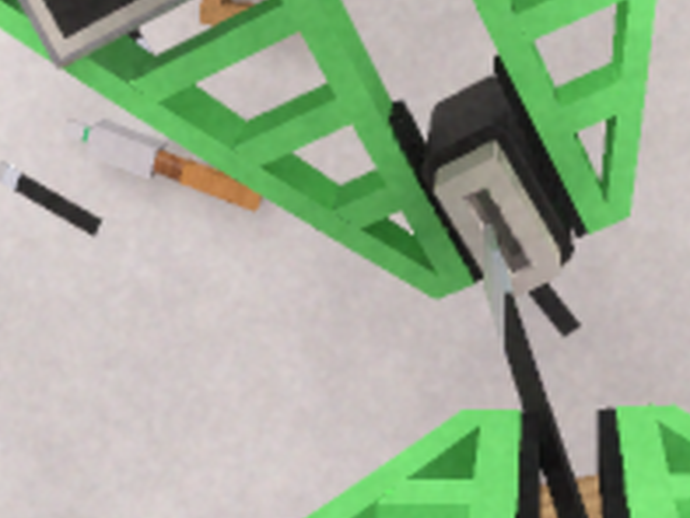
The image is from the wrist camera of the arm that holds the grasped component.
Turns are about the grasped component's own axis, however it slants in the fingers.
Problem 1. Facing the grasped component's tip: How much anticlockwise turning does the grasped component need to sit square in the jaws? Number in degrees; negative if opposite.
-2
